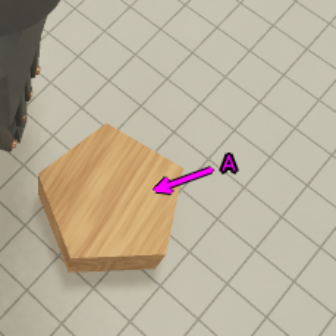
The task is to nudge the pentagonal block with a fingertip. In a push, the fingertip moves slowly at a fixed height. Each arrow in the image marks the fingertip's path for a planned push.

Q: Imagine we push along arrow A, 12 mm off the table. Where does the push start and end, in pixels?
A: From [210, 170] to [157, 189]

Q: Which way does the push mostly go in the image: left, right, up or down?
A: left

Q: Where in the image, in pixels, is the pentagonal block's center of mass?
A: [109, 203]

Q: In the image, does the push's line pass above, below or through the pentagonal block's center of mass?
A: Through it

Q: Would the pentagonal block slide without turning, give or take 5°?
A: Yes.
